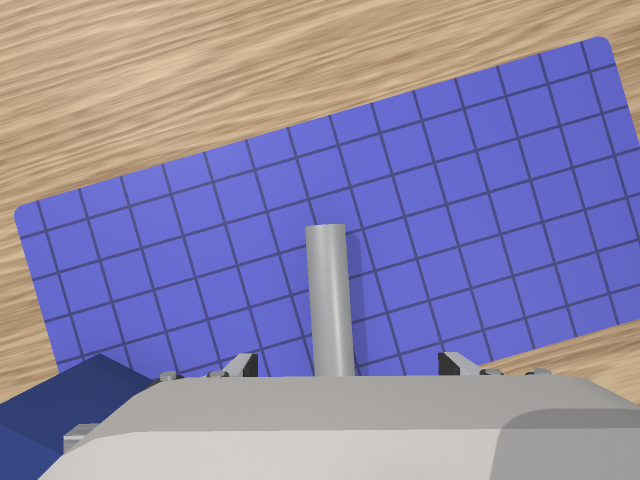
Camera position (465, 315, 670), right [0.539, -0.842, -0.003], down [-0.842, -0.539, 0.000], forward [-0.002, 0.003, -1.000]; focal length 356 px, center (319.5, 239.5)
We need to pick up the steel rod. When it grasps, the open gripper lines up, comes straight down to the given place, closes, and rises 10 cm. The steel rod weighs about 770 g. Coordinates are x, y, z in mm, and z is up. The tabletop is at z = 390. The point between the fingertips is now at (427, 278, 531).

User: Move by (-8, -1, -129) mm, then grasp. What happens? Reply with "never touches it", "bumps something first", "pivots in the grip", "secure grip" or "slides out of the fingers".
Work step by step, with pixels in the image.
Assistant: Open fingertips: (284, 319) and (377, 318)
Their height above the table: 13 mm
Way in: clear.
The fingers overlap it by 17 mm from their tips.
Width at the pads: 30 mm
Once gripped, the pads press on it head-on.
Weight: about 770 g
Center of mass: (331, 320), 1 mm horizontally from the middle of where it's gripped
The pads can hold that.
Answer: secure grip
